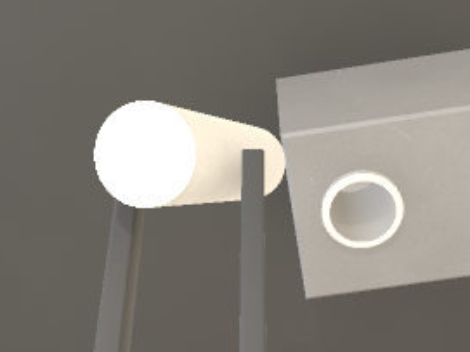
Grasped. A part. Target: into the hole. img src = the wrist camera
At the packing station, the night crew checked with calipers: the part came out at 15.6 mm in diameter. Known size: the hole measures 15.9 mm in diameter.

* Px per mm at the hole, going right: 4.2
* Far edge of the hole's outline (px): x=366, y=241
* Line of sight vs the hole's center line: 25°
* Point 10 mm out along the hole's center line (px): x=367, y=229
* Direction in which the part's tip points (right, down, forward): [0.23, -0.03, 0.97]
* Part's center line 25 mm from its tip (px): x=218, y=160
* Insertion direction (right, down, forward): [0.00, -0.40, 0.92]
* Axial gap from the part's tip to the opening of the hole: 14.2 mm
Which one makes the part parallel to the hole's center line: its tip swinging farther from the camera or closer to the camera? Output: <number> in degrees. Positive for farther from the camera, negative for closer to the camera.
-24
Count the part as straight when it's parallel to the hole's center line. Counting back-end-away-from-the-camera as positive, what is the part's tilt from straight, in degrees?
-24 degrees
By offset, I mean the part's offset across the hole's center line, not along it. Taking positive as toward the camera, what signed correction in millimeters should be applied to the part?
-21.8 mm
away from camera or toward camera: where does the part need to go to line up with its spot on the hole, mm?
away from camera, 21.8 mm
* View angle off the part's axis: 14°
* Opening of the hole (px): x=362, y=212
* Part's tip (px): x=249, y=162
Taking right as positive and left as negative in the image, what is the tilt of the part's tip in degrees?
10°
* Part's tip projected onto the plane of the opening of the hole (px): x=250, y=140
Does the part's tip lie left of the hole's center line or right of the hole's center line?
Left
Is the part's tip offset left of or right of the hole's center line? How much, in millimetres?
23.7 mm left
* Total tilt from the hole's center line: 26°
